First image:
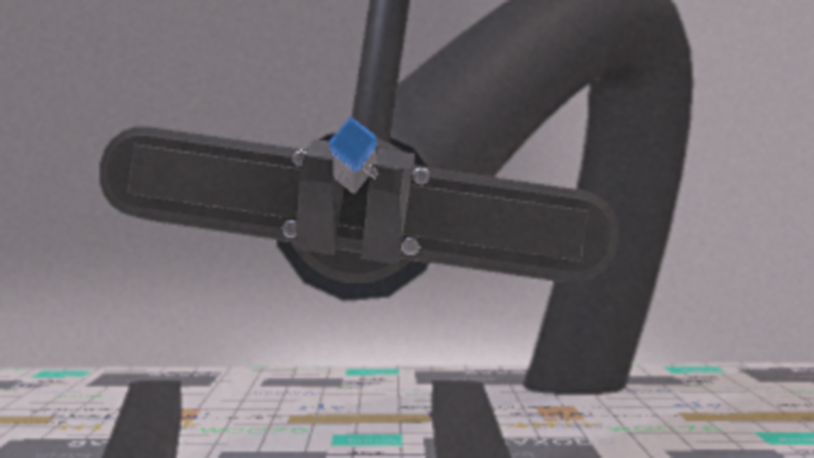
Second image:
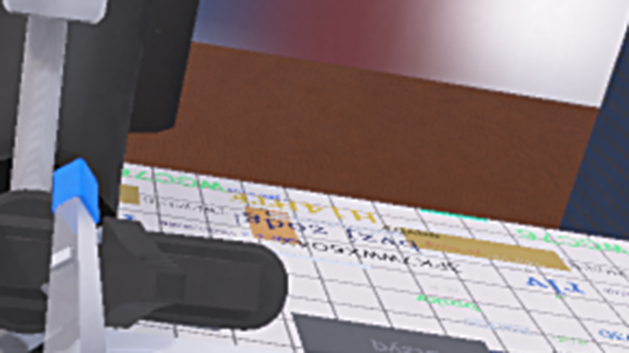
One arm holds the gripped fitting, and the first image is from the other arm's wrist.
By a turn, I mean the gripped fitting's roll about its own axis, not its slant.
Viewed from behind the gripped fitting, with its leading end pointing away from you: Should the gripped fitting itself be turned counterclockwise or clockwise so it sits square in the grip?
Clockwise
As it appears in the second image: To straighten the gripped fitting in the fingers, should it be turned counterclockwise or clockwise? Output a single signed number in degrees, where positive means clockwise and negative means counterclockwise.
30
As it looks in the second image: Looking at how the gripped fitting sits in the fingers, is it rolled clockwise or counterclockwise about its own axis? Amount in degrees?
Counterclockwise, 30°
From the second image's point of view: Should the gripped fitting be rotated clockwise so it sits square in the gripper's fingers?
Yes
